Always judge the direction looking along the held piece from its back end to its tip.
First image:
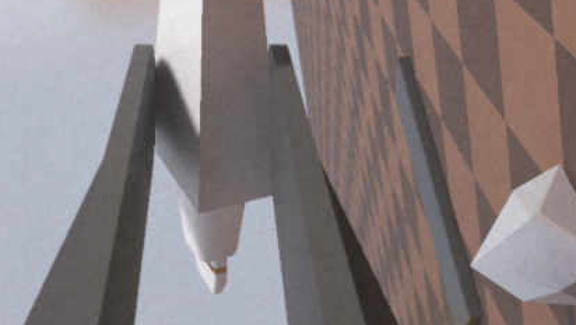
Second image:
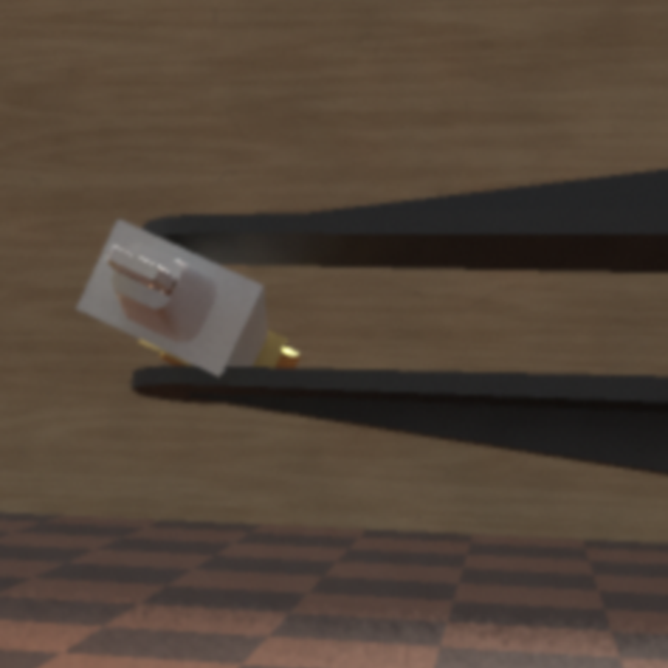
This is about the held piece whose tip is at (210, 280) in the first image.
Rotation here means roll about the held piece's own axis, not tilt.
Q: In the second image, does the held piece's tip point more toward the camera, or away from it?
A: Toward

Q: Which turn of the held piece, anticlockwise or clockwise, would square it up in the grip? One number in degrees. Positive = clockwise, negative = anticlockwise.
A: 22.7

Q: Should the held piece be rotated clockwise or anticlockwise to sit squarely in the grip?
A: Clockwise
